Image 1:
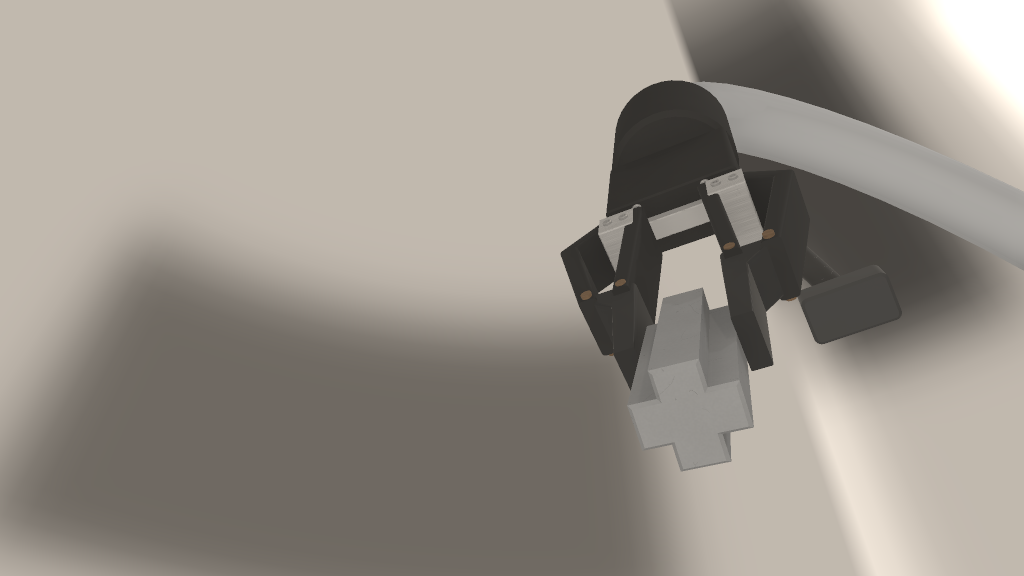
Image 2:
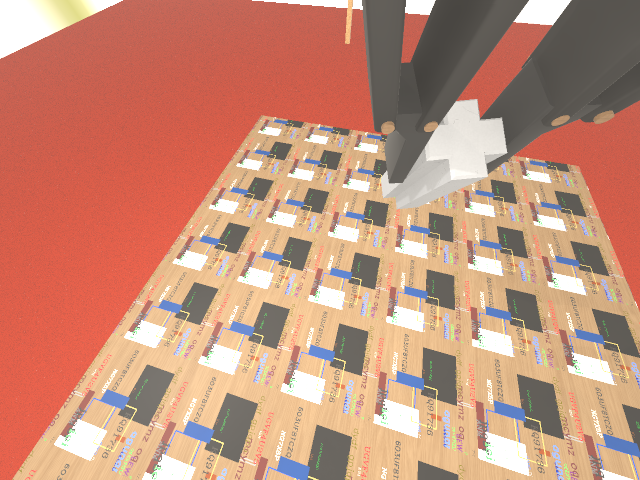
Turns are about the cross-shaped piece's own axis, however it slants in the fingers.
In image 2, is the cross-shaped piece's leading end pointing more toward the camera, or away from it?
Away

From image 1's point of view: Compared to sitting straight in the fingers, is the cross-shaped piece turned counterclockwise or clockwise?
Clockwise

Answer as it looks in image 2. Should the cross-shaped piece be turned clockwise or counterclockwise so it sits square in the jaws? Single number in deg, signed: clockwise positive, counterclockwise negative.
3.1
